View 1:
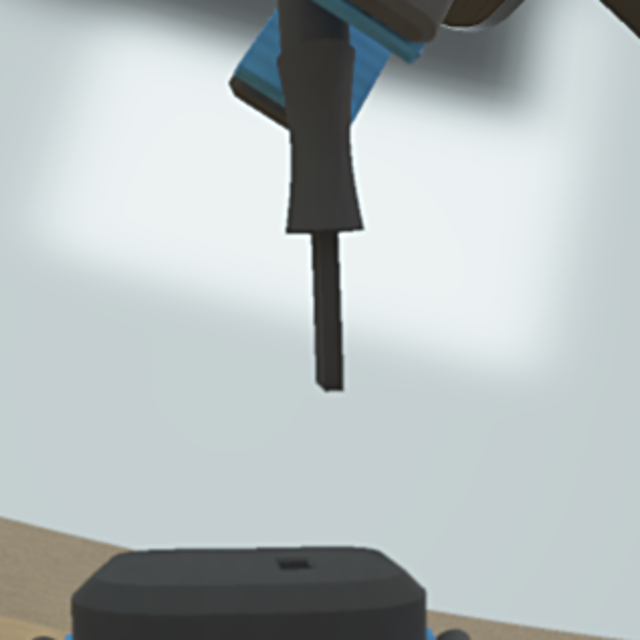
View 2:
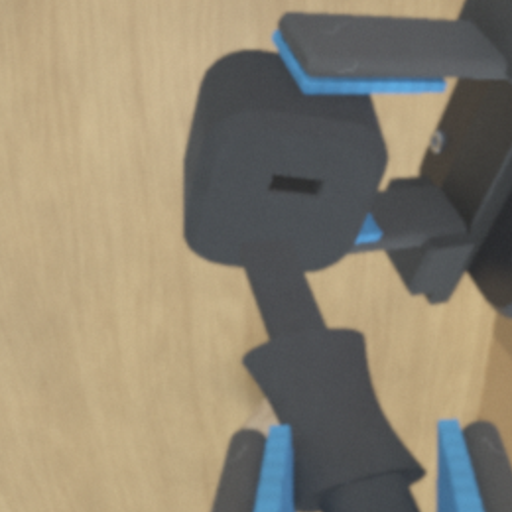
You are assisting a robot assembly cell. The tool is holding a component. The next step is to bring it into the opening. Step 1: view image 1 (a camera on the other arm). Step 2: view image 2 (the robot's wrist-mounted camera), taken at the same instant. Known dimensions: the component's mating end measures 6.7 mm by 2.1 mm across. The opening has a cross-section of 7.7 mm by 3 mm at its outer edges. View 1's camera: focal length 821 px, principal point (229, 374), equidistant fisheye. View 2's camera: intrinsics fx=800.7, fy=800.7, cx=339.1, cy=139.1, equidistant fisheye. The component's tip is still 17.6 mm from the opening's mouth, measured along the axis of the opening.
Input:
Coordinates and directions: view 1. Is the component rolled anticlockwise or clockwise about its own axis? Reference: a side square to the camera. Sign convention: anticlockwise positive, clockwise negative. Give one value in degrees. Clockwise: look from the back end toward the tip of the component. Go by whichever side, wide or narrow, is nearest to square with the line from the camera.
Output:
9

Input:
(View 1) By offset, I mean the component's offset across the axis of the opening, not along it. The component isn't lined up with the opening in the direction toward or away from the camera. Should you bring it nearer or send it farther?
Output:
Nearer

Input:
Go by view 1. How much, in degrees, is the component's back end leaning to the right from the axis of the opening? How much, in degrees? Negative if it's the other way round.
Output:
0

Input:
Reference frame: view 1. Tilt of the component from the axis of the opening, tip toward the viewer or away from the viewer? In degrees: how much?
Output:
Away, 12°

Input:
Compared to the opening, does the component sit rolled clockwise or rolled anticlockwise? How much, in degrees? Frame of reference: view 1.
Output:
Anticlockwise, 3°

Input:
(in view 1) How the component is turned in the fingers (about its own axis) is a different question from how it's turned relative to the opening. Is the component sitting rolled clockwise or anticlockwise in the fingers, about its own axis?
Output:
Clockwise
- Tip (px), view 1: (329, 387)
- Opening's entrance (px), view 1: (294, 563)
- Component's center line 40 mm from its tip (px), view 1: (312, 17)
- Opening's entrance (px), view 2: (295, 186)
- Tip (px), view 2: (264, 245)
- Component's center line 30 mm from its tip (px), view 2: (344, 449)
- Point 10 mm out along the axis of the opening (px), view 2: (303, 233)
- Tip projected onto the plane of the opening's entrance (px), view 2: (254, 158)
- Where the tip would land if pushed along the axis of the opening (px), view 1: (332, 552)
